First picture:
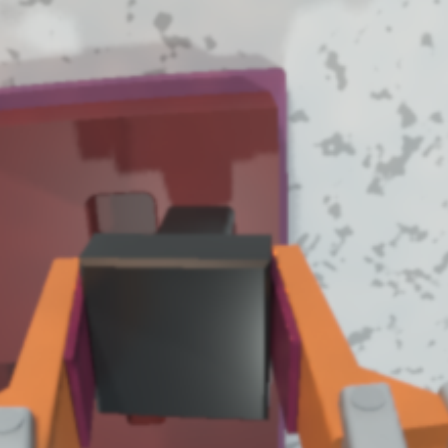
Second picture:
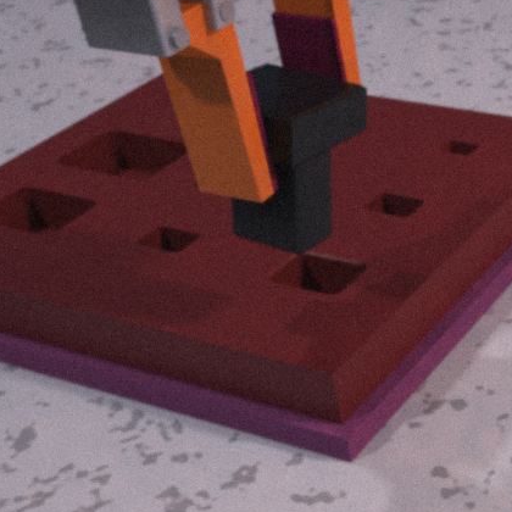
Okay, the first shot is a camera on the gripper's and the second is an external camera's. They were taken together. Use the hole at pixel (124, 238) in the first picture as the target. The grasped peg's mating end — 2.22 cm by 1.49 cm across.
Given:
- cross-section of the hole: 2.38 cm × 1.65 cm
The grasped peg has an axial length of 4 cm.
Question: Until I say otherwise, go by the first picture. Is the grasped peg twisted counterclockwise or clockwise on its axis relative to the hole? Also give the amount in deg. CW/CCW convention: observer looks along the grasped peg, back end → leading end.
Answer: clockwise, 1 degree

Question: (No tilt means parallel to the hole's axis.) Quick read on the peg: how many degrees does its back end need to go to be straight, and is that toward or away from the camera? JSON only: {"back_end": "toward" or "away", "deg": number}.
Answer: {"back_end": "away", "deg": 3}

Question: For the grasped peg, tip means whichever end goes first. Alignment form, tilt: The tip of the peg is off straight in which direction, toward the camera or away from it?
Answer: The tip is off straight by 3° away from the camera.

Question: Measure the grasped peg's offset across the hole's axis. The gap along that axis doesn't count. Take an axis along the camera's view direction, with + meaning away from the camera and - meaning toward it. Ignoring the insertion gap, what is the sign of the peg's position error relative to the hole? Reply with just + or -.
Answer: -

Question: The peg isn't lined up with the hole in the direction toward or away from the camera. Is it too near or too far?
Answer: Too near
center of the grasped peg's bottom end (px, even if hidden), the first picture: [202, 252]
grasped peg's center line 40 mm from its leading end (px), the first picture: [176, 345]
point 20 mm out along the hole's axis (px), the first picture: [118, 276]
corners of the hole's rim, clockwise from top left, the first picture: [86, 197], [152, 193], [160, 277], [97, 281]
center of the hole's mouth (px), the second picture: [317, 271]
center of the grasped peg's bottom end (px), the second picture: [282, 236]
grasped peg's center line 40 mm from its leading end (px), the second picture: [278, 89]
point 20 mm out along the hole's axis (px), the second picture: [306, 210]
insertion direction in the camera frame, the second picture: [0.06, 0.86, 0.51]
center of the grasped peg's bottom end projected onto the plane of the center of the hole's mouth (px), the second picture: [297, 312]
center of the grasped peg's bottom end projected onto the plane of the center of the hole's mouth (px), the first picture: [199, 208]

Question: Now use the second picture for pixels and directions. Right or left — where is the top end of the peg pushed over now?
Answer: It is pushed over to the right.

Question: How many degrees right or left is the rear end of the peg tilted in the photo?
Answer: 8° right.
